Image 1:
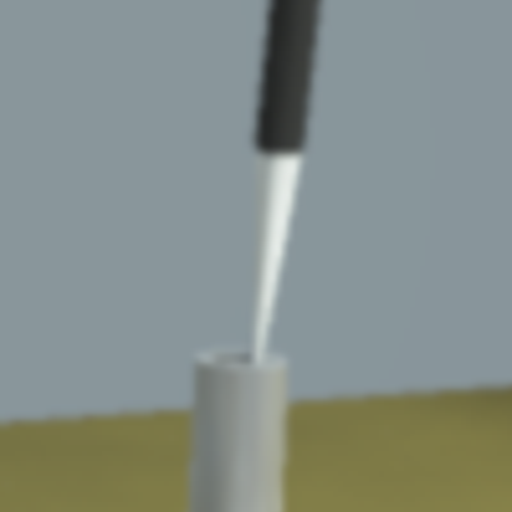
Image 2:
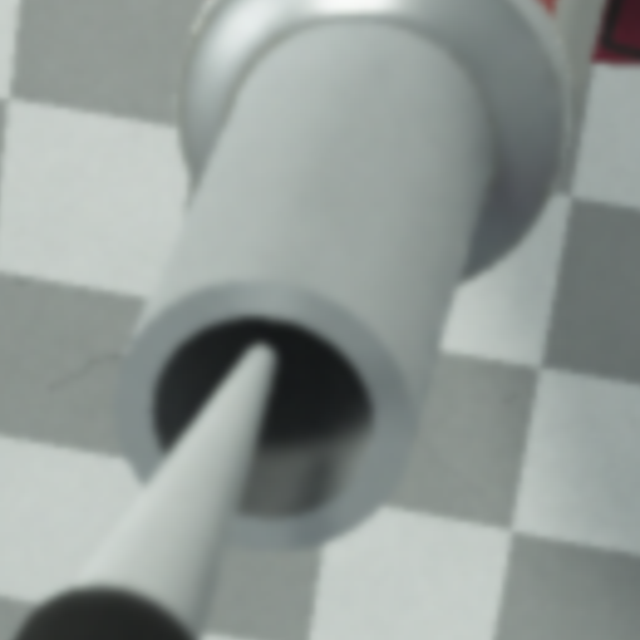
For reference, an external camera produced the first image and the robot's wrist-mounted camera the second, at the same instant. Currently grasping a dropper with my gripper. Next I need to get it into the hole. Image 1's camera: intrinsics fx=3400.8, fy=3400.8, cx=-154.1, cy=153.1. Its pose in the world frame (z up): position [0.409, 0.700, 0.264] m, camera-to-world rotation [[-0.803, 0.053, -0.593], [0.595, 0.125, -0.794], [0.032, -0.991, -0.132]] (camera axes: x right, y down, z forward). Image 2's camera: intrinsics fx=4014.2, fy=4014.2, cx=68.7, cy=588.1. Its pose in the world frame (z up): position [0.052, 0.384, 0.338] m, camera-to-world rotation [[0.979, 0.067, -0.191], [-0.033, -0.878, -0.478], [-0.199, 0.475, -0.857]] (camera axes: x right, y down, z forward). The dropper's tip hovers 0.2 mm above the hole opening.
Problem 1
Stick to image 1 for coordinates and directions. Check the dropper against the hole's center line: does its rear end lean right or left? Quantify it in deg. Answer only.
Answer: 3 deg right
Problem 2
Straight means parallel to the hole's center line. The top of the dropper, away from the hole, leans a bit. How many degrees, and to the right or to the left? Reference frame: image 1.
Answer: 3° to the right
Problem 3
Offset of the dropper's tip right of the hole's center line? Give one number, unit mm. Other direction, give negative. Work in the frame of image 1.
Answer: 2
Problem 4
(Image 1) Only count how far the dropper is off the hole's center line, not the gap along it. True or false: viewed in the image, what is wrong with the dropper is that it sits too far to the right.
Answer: True
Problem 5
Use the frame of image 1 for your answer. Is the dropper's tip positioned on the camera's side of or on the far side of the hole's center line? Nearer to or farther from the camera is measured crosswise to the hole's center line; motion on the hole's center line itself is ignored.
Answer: Camera's side
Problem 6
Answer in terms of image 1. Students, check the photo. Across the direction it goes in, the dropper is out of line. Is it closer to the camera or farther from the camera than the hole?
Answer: Closer
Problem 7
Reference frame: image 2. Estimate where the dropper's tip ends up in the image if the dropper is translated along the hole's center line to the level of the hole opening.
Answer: (261, 358)
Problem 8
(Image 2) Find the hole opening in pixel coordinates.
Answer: (262, 418)
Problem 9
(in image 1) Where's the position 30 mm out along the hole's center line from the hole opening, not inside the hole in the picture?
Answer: (250, 181)
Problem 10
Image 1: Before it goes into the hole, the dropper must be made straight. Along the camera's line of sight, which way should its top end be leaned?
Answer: Away from the camera
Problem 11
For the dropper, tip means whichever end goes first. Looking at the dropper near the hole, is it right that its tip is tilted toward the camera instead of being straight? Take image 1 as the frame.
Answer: No
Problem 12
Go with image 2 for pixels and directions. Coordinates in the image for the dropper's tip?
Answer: (261, 360)
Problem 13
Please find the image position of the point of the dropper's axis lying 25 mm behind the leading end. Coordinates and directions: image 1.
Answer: (271, 214)
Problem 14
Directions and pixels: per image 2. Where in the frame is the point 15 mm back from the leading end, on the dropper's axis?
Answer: (204, 477)
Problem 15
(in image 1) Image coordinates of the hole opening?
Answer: (241, 359)
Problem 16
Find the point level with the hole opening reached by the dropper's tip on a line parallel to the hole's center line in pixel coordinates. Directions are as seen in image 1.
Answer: (255, 363)
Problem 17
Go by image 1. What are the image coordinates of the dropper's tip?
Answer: (255, 362)
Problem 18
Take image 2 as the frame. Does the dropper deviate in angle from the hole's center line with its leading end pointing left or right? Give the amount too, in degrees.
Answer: 2 deg right
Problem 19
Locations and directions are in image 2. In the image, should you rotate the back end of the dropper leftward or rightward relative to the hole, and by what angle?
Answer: Rightward, 2°
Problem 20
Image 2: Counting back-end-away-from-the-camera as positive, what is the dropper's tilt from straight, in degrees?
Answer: -3 degrees
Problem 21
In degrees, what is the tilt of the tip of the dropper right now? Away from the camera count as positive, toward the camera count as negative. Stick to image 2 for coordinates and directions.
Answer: +3°
